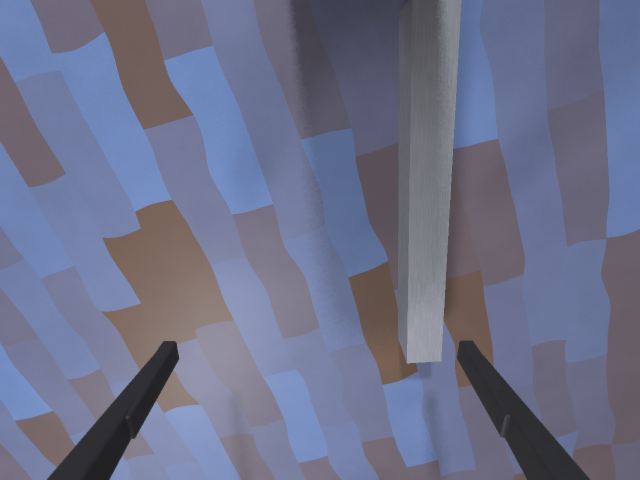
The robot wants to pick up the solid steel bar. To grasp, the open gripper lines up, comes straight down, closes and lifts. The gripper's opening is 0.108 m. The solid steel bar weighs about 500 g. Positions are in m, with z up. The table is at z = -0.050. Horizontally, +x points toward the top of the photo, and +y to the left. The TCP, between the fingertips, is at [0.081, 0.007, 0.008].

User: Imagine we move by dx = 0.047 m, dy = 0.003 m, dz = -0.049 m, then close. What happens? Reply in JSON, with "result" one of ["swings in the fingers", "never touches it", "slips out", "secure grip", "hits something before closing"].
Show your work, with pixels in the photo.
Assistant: Open fingertips: [197, 201] and [425, 201]
Their height above the table: 0.009 m
Way in: a finger hits the solid steel bar at [443, 216].
Answer: {"result": "hits something before closing"}
